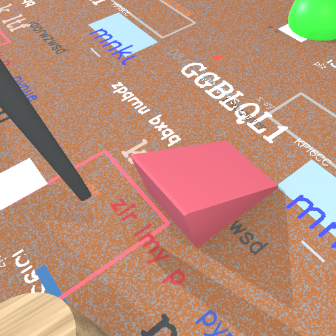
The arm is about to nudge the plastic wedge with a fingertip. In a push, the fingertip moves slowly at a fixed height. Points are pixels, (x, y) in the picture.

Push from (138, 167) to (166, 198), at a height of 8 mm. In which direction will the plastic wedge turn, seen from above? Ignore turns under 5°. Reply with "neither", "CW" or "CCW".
CCW
